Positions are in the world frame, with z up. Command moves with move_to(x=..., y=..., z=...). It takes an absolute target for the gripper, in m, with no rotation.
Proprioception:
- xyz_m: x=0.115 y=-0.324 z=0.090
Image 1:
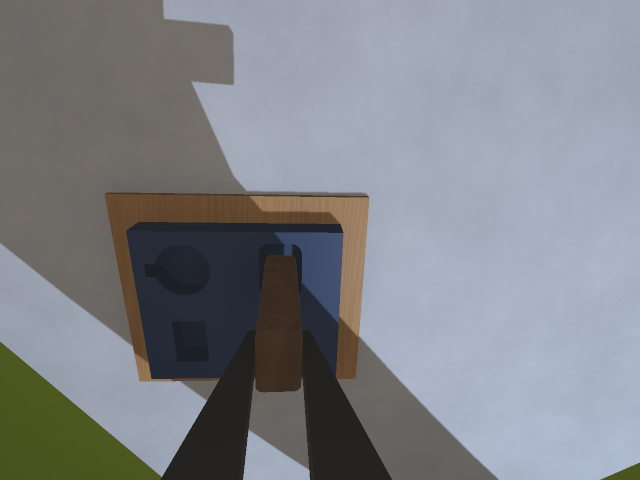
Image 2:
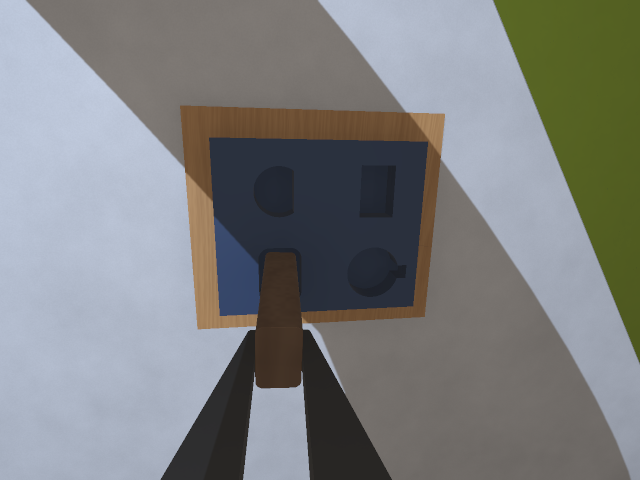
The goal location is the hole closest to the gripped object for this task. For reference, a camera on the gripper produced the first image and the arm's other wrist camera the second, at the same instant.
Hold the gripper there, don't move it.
move_to(x=0.115, y=-0.324, z=0.090)
